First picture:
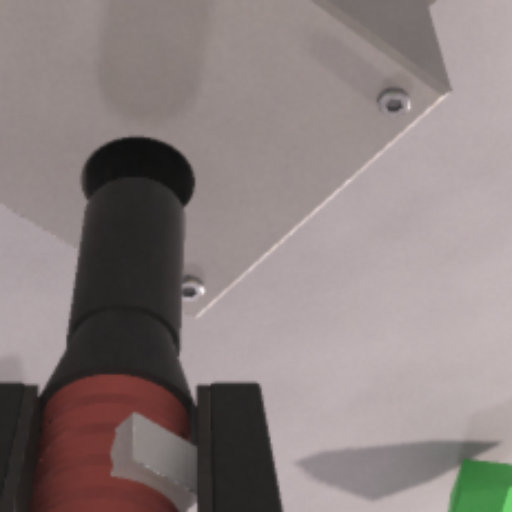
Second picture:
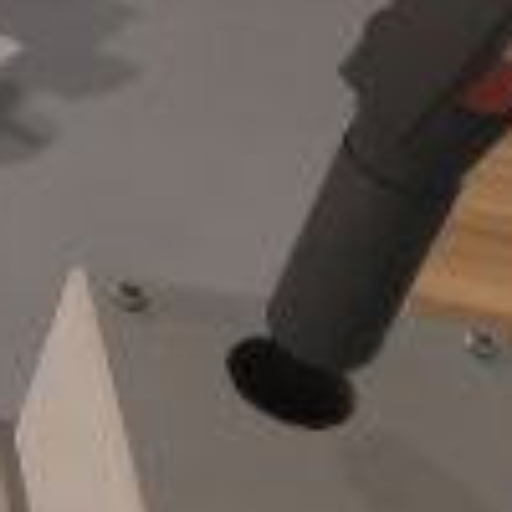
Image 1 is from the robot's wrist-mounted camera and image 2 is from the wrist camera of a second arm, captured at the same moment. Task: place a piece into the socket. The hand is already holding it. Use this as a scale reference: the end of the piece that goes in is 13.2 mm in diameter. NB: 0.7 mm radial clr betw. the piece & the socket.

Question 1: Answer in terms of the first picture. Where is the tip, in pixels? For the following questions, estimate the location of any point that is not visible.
(135, 214)
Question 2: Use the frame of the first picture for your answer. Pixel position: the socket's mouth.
(137, 182)
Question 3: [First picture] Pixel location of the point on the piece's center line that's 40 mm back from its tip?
(112, 464)
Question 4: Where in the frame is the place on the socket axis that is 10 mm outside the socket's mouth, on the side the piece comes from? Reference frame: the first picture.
(134, 231)
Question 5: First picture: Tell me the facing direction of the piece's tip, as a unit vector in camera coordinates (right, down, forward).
[0.02, -0.51, 0.86]
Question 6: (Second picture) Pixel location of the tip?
(320, 333)
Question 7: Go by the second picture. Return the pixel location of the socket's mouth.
(292, 381)
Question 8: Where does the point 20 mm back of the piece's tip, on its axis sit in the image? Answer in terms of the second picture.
(391, 186)
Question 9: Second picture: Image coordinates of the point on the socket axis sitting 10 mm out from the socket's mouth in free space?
(323, 312)
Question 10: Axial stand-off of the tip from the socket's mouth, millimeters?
7.6 mm
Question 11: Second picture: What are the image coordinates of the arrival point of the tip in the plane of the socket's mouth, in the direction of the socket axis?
(296, 384)
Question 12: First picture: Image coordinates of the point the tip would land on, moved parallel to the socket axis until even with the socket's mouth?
(137, 178)
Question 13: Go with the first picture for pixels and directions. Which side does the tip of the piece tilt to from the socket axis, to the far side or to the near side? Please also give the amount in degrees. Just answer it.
far side, 1 degree
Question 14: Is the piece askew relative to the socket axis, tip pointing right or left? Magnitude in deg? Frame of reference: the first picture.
right, 1 degree
